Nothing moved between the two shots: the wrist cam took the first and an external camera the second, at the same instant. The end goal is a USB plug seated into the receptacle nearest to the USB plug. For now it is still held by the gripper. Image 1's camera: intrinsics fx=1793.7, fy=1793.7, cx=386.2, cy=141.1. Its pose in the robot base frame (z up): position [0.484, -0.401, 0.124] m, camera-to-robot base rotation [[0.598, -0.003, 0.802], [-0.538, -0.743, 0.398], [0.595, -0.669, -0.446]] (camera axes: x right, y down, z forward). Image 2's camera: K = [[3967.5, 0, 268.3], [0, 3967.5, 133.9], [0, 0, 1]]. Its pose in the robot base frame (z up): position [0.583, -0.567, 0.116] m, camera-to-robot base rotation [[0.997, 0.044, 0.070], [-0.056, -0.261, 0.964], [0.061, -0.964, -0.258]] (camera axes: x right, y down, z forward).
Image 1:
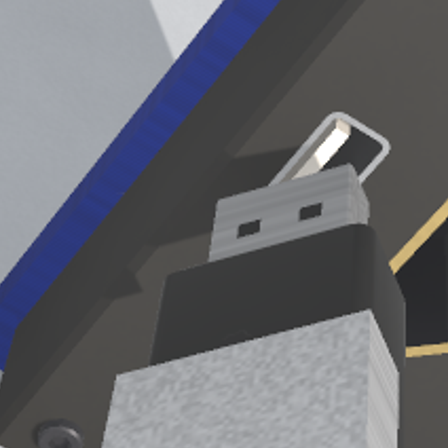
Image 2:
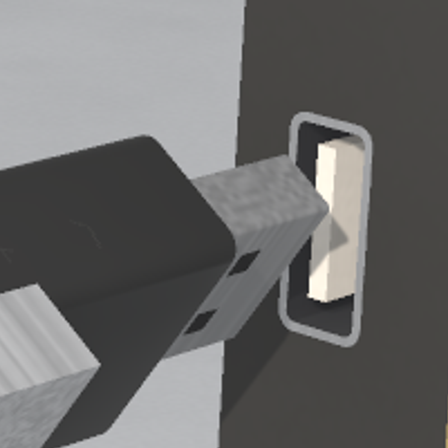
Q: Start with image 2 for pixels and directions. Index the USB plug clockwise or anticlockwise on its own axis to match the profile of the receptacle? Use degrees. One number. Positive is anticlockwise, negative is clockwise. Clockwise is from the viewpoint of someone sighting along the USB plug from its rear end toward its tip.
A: 34.7
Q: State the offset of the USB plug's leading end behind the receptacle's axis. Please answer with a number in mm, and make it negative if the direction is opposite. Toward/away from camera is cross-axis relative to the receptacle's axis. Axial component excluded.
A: 2.0
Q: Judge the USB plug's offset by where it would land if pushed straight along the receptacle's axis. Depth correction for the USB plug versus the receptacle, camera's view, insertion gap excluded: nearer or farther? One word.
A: nearer
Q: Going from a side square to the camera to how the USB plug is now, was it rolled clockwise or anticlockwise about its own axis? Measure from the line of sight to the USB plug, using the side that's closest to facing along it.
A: anticlockwise
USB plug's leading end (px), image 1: (293, 201)
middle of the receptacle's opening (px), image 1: (318, 180)
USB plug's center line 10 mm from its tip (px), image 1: (286, 274)
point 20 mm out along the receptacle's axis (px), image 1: (307, 329)
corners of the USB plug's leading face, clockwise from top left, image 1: (216, 198), (351, 161), (369, 203), (236, 240)
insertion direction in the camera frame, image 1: [0.01, -0.55, 0.84]
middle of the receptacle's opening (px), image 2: (325, 229)
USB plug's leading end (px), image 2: (261, 246)
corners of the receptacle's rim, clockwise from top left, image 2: (299, 118), (365, 136), (351, 339), (285, 319)
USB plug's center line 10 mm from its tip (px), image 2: (150, 278)
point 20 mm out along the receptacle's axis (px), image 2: (103, 293)
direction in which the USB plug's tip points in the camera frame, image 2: [0.63, -0.16, 0.76]
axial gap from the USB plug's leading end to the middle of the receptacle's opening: 3.8 mm
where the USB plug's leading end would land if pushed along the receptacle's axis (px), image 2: (301, 234)
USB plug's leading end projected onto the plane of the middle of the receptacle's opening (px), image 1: (295, 175)
